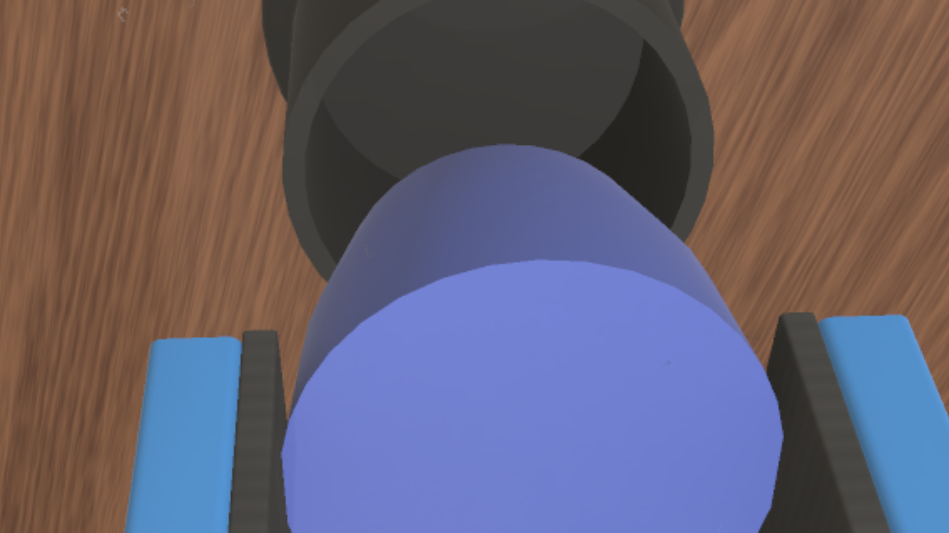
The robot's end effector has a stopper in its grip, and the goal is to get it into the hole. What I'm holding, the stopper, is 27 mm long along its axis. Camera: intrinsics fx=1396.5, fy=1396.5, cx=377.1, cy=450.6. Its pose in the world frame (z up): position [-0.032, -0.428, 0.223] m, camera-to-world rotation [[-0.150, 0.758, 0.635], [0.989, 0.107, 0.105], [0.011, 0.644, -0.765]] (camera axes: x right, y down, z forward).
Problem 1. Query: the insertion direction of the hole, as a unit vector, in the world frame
[0.00, 0.00, -1.00]
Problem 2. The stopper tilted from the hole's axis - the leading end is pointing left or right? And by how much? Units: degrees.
Left, 0.7°
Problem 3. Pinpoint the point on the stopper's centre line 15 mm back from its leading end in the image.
(515, 389)
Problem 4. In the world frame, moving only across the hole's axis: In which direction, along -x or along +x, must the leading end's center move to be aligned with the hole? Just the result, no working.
-x
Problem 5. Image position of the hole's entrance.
(497, 175)
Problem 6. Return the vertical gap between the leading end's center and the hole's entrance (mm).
9 mm
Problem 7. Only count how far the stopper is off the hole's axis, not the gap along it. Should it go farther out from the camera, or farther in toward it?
Farther in toward the camera, 6 mm.
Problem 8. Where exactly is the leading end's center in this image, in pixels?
(499, 291)
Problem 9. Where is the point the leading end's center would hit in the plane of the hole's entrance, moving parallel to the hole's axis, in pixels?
(491, 235)
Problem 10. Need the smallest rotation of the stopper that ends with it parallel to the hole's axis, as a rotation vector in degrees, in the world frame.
[0, 3, 0]
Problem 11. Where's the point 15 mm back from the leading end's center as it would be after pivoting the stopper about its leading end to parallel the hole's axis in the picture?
(514, 398)
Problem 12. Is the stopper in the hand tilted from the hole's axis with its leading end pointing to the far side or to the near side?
Far side
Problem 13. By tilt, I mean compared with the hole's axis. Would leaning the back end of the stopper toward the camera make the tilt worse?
Yes
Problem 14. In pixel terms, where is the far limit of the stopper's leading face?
(518, 417)
